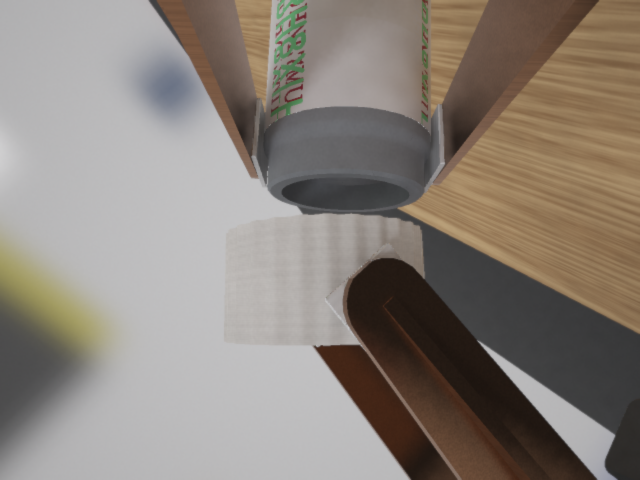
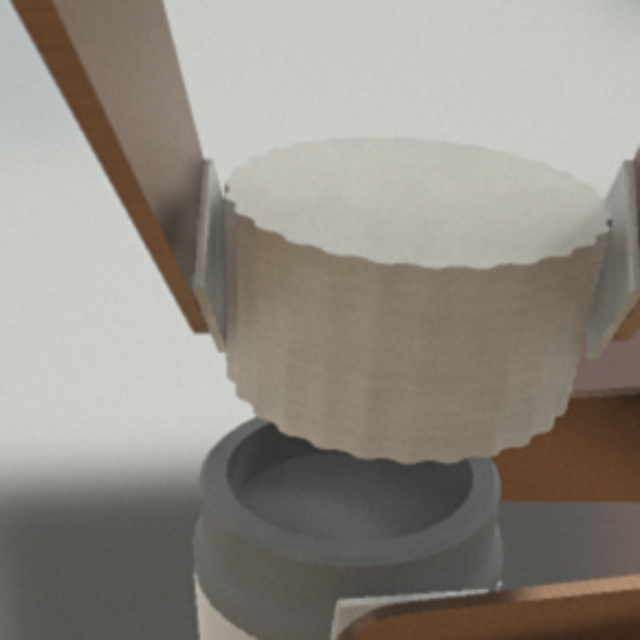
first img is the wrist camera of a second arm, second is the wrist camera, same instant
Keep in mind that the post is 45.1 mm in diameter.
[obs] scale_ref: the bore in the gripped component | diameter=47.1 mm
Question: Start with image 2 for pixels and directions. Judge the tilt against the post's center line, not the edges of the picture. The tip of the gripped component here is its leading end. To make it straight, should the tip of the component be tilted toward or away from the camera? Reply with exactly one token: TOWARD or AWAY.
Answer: TOWARD
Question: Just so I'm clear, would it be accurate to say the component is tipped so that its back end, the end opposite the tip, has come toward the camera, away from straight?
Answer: Yes
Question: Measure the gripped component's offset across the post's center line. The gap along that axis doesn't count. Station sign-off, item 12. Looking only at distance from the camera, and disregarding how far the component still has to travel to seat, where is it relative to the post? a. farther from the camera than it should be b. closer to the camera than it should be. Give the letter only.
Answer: a
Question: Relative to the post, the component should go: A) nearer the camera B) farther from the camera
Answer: A
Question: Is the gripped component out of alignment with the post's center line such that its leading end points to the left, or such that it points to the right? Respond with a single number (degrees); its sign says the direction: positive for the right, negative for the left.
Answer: -3
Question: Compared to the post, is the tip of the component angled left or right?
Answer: Left.
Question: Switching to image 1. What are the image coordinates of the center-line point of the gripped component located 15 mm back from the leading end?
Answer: (324, 292)
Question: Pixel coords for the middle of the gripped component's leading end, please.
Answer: (323, 236)
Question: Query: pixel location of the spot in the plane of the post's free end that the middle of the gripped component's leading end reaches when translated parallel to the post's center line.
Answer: (325, 187)
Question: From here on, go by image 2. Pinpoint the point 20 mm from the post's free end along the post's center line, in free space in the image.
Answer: (352, 346)
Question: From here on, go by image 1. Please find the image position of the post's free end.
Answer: (344, 196)
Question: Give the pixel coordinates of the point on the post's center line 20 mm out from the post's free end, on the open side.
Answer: (342, 264)
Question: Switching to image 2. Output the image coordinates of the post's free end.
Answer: (349, 467)
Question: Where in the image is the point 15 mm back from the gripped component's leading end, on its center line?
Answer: (406, 272)
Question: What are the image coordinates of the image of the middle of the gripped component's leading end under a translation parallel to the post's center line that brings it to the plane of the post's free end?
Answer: (391, 442)
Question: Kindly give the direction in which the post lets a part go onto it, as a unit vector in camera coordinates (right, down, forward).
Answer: [0.00, 0.84, 0.54]
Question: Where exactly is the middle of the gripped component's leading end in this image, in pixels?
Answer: (396, 365)
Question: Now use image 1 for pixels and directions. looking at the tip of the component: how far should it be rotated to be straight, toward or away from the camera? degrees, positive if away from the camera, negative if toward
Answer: -2°
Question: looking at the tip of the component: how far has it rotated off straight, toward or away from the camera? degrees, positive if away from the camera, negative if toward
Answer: +2°
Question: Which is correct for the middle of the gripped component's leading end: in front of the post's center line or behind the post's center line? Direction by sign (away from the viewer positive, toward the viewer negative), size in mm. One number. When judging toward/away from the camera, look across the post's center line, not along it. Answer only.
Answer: -8.6
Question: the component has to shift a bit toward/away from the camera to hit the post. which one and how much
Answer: away, 8.6 mm
